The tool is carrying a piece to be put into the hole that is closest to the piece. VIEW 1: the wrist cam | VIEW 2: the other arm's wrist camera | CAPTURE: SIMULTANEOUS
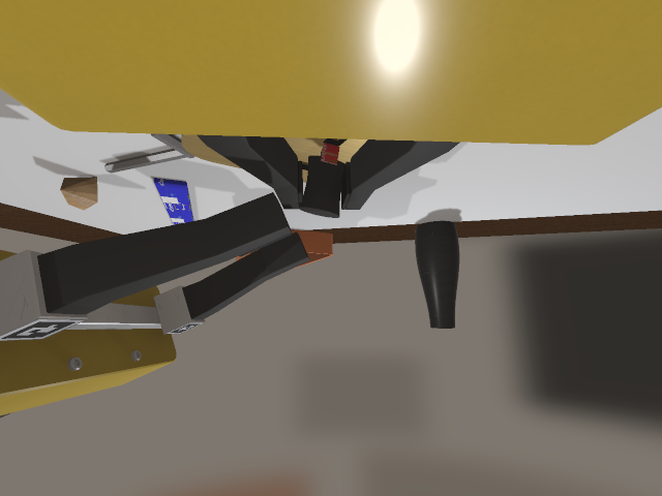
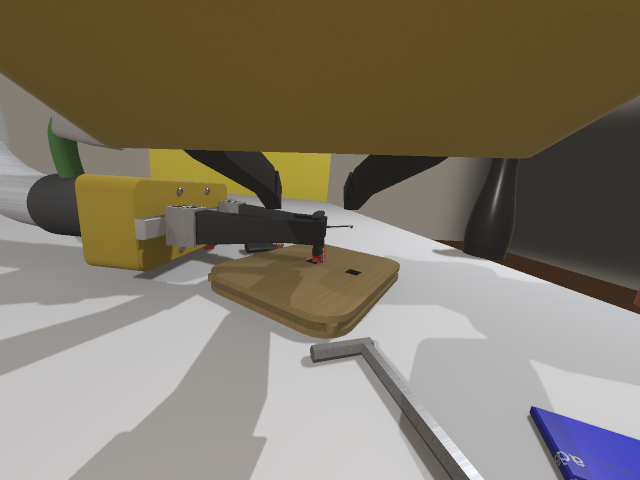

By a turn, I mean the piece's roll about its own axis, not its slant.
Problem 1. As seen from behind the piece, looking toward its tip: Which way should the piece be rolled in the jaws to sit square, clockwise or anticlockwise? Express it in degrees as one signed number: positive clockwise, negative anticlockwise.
-8.8
